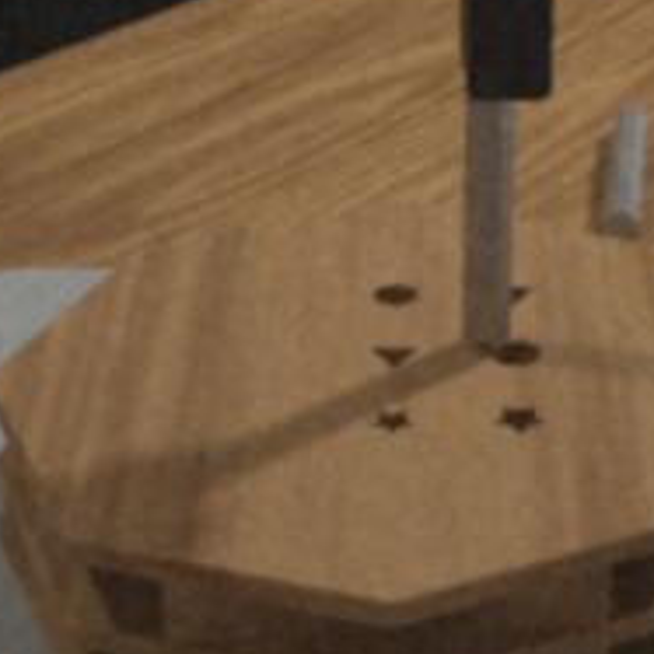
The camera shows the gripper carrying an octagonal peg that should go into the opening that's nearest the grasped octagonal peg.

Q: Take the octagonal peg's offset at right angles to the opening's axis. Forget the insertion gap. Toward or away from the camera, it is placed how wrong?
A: Too far away from the camera
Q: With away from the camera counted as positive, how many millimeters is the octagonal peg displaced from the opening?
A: 2.8 mm
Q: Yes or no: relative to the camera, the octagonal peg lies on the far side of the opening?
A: Yes
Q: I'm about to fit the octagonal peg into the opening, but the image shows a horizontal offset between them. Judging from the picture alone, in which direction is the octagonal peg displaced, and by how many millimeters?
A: Left, 4.7 mm.
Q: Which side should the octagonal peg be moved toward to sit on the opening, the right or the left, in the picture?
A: right
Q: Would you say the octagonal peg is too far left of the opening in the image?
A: Yes
